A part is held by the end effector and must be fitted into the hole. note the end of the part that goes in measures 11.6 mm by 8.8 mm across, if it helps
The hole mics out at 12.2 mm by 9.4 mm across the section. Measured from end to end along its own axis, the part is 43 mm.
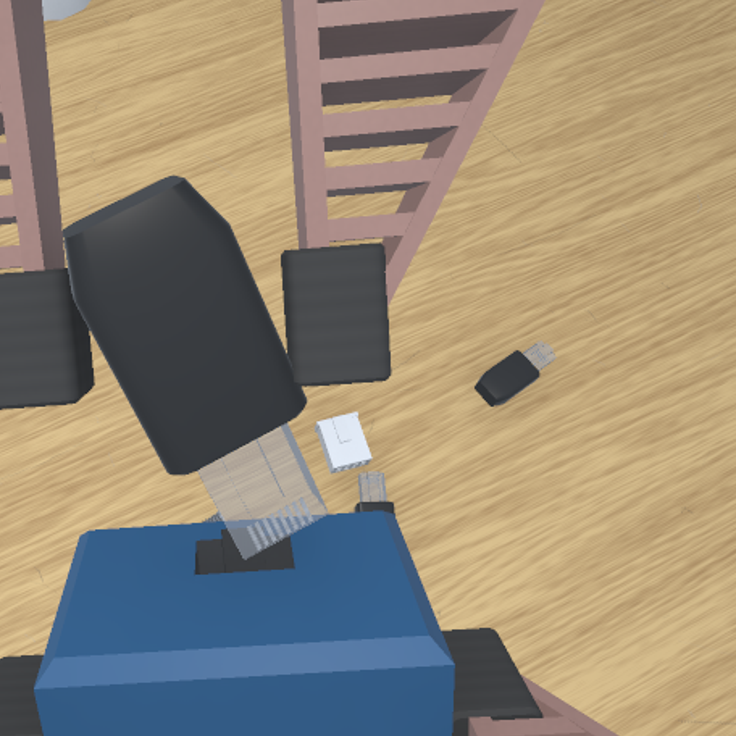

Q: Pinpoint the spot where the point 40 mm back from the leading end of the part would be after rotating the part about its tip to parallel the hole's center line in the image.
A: (258, 198)

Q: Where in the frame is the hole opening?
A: (243, 554)

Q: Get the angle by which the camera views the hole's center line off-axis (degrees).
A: 55°

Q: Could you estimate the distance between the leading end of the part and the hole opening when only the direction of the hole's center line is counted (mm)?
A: 3.9 mm

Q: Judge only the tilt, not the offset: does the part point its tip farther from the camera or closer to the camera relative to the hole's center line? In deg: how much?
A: farther, 2°

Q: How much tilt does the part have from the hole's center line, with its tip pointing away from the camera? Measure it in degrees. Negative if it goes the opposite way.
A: 2

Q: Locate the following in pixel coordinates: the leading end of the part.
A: (278, 524)

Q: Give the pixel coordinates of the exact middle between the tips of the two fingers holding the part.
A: (189, 387)

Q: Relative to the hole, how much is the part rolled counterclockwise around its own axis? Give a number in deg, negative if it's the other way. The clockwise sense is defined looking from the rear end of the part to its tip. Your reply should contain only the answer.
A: 14

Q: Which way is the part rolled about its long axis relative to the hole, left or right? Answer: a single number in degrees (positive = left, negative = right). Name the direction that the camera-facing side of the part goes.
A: -14

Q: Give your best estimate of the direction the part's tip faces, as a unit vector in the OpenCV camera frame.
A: [0.41, 0.85, 0.34]

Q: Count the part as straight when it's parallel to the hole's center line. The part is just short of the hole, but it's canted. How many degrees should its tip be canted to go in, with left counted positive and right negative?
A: +19°

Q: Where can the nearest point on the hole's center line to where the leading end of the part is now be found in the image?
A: (241, 527)

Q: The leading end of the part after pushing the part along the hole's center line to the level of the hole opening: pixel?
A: (280, 551)
